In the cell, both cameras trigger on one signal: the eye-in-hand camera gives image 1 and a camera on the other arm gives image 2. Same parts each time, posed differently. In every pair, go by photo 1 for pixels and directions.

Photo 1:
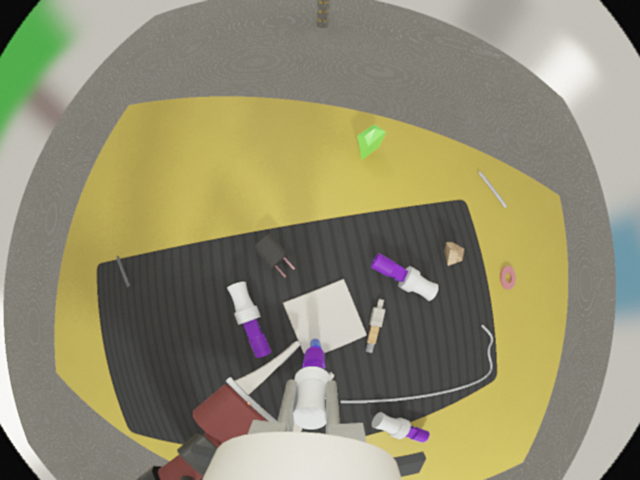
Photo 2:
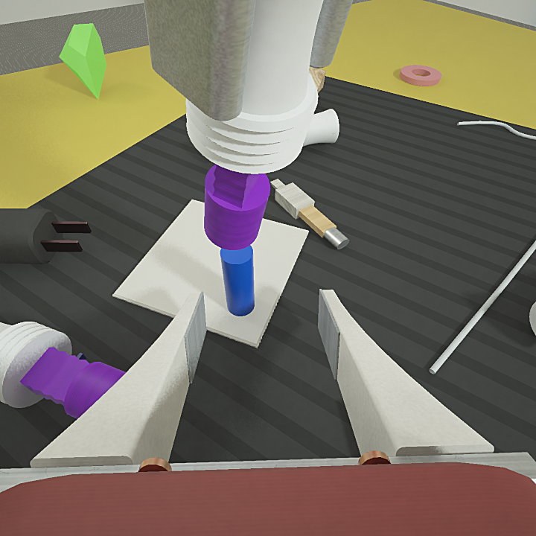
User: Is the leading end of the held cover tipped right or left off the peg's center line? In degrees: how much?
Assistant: 3° right
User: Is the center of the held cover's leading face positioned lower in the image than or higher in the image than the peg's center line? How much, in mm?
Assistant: 0.2 mm lower
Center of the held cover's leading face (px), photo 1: (314, 354)
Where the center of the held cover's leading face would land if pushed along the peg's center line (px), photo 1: (314, 351)
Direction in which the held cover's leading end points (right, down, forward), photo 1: [0.01, -0.04, 1.00]

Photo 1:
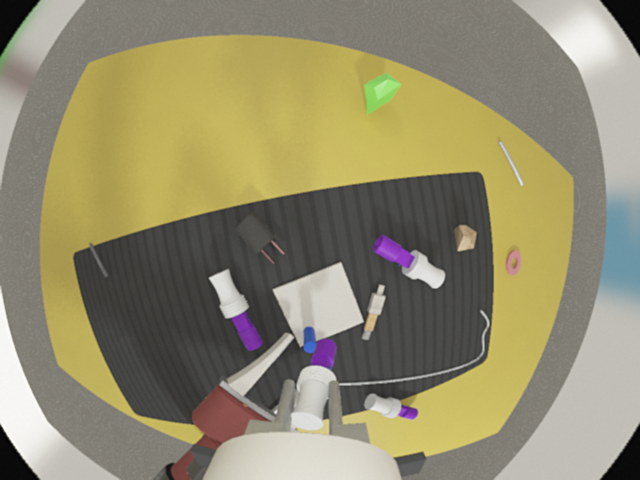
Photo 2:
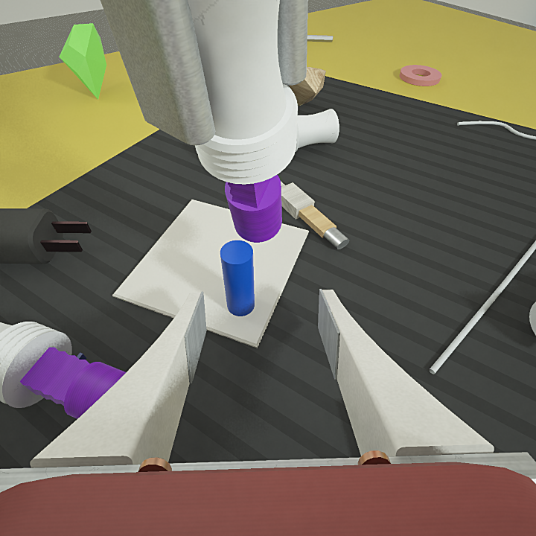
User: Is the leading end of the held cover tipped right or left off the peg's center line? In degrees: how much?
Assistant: 16° right
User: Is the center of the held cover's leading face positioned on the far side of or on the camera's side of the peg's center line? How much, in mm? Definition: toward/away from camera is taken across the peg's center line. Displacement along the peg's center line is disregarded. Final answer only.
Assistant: 0.7 mm to the camera's side
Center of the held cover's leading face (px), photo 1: (326, 346)
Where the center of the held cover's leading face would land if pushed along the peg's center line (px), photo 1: (325, 344)
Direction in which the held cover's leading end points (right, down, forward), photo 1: [0.18, -0.21, 0.96]

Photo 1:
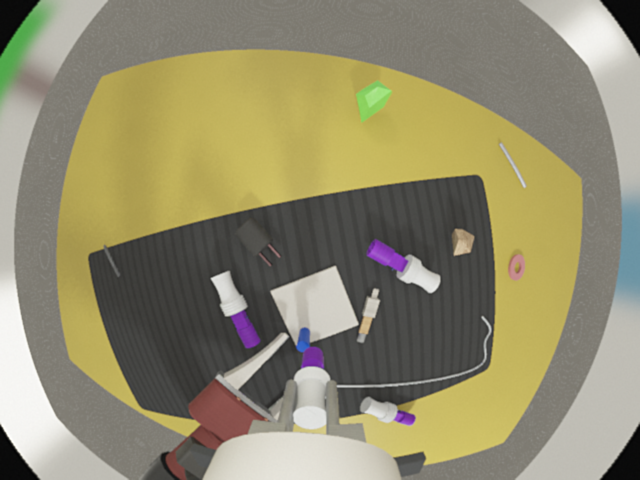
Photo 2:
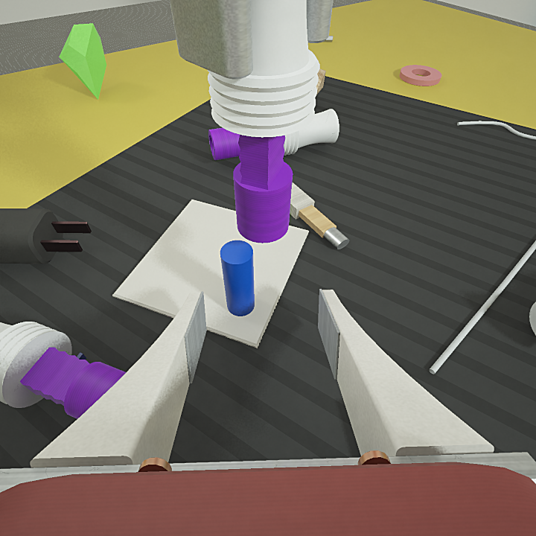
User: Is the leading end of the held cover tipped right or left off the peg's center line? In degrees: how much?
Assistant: 0°
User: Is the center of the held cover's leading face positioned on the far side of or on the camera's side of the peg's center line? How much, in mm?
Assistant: 3.2 mm to the far side
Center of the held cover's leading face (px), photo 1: (313, 355)
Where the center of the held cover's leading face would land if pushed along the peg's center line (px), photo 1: (313, 350)
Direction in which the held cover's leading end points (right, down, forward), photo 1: [-0.01, -0.03, 1.00]
